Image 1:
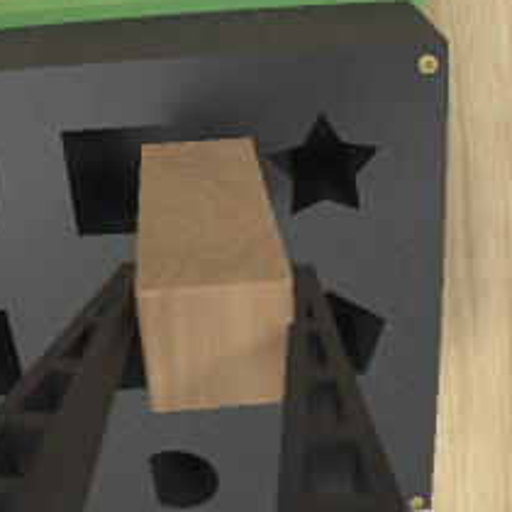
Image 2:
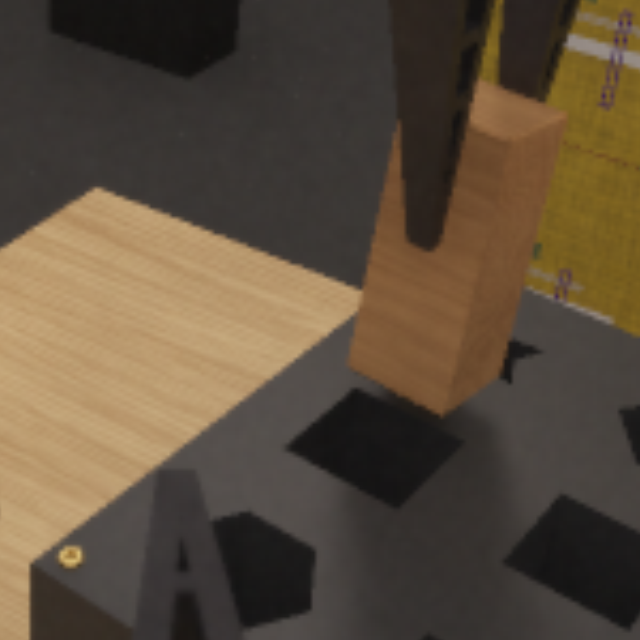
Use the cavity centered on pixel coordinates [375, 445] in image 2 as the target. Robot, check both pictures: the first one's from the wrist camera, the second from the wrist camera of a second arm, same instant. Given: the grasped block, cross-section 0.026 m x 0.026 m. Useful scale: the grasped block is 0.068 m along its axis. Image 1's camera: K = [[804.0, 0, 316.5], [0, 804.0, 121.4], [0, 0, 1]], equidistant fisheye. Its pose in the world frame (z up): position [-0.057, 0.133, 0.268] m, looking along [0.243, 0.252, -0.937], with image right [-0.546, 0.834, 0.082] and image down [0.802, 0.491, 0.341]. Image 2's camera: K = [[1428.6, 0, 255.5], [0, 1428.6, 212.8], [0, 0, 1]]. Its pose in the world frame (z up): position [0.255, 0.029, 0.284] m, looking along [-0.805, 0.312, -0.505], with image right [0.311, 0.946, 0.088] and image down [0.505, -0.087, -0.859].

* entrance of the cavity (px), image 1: (125, 181)
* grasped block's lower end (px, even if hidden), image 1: (199, 189)
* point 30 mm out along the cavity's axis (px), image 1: (107, 236)
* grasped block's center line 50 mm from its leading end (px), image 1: (212, 298)
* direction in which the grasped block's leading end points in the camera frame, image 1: [-0.18, -0.34, 0.92]
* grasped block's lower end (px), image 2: (423, 373)
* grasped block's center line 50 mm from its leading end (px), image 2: (469, 179)
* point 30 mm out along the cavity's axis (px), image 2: (393, 336)
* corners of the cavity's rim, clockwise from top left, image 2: (282, 448), (355, 387), (465, 442), (397, 510)
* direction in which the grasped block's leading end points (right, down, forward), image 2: [-0.15, 0.89, 0.43]
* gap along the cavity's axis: 8.8 mm
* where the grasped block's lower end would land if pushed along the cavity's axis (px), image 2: (417, 403)
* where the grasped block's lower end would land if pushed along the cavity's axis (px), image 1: (201, 175)
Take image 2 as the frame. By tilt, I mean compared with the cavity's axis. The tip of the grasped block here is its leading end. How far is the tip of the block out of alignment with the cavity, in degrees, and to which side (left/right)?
3 degrees, left
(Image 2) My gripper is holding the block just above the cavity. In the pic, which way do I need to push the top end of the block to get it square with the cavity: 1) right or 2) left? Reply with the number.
2
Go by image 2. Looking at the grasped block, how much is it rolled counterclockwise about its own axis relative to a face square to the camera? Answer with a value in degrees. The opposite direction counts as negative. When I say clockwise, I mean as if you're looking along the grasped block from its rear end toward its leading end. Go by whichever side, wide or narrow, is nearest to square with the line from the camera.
-25
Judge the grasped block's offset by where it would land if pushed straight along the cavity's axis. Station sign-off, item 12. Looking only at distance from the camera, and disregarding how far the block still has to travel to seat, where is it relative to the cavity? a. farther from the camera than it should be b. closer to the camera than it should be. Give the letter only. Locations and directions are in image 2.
a
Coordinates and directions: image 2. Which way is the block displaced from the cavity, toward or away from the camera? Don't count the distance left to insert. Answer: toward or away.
away
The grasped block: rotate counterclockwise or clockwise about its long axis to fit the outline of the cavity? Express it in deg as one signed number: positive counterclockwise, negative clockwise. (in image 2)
2
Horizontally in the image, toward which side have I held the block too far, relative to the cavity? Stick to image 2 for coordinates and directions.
The right.
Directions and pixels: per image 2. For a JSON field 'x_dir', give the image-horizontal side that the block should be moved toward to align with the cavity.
left
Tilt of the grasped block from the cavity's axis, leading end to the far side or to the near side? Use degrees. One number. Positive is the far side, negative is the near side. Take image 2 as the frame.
-5
